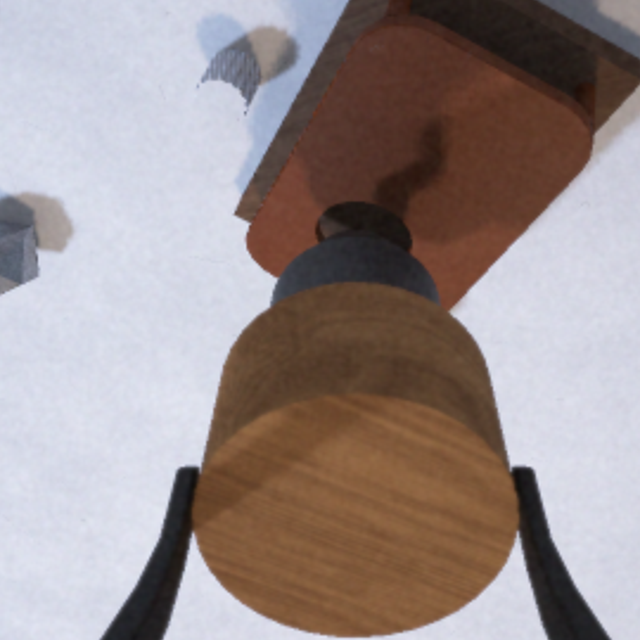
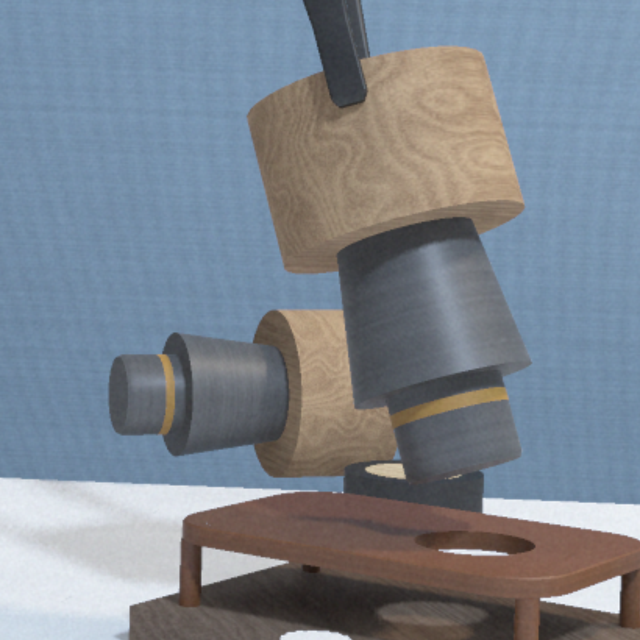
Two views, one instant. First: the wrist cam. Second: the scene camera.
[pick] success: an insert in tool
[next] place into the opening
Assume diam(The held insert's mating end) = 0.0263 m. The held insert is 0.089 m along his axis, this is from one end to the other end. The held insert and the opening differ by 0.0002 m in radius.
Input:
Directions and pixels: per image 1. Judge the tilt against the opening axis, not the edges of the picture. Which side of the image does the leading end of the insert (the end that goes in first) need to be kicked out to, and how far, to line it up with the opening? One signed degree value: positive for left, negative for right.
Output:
-7°
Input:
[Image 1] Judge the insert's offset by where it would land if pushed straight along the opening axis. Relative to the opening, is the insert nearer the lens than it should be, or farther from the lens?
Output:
Nearer
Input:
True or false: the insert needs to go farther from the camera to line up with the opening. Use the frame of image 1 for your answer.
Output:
True
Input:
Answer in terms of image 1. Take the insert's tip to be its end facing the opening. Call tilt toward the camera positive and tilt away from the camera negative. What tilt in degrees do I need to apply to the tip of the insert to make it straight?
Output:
+20°
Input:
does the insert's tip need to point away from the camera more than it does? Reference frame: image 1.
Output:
no
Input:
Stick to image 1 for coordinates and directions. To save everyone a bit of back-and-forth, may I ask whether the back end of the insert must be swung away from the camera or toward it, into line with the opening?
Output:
Away
